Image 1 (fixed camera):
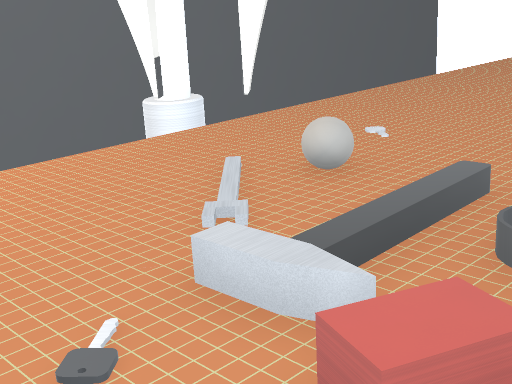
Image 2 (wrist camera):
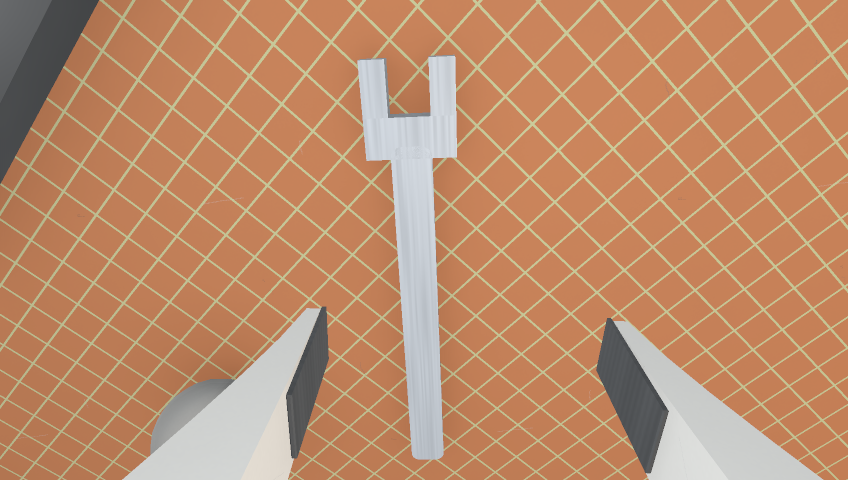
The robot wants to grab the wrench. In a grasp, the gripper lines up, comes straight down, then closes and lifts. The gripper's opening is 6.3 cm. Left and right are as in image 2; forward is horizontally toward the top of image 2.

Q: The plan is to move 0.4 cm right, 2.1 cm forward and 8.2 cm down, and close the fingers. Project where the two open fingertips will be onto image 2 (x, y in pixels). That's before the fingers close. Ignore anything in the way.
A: (377, 158) and (549, 165)

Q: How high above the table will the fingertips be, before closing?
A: 0.3 cm

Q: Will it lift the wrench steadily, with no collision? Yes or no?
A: No
